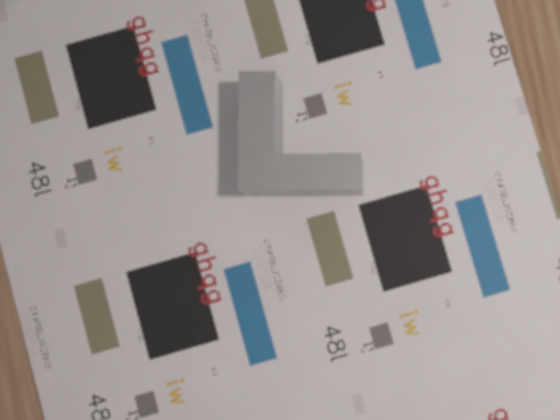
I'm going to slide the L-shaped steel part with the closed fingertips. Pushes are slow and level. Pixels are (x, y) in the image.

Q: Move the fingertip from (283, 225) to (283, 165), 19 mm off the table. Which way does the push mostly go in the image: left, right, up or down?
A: up

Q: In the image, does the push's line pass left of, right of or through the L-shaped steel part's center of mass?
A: Through it

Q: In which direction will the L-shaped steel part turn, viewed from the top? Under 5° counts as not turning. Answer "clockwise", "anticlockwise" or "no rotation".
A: no rotation
